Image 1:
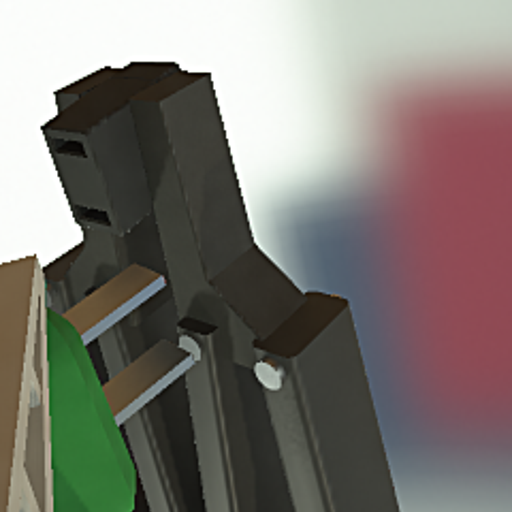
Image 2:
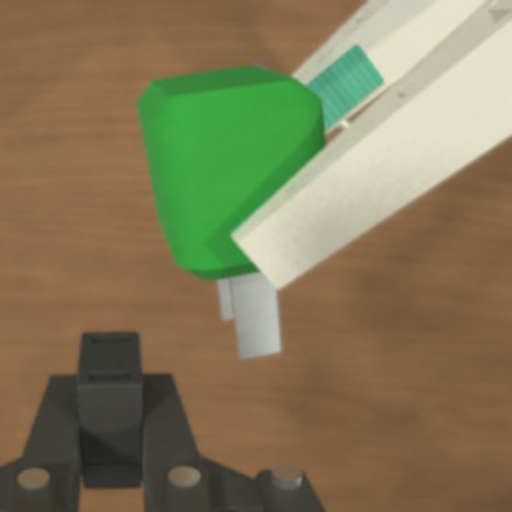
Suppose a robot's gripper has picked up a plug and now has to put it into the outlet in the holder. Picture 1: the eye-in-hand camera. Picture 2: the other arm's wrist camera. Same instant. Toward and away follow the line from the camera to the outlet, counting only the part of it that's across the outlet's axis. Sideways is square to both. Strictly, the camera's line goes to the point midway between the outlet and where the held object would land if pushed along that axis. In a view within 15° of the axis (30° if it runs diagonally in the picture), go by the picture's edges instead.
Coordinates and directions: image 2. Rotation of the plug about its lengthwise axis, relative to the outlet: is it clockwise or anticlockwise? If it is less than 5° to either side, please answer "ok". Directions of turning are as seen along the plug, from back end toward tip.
ok
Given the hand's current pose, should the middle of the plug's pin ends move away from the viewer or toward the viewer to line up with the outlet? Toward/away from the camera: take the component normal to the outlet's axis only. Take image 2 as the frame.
away
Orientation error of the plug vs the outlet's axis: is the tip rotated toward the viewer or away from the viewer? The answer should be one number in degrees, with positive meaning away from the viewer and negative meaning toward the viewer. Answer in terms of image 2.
1.3
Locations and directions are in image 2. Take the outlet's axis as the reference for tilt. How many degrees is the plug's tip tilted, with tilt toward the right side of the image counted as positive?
10.4°
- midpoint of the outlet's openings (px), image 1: (80, 181)
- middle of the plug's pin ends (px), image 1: (166, 311)
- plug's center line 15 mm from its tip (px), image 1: (81, 376)
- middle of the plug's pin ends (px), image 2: (249, 334)
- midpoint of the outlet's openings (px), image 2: (109, 356)
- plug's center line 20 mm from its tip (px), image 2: (236, 215)
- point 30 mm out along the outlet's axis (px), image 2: (106, 193)
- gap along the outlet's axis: 10.2 mm
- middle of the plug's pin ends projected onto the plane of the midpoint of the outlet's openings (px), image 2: (243, 388)
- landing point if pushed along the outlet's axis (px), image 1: (209, 267)
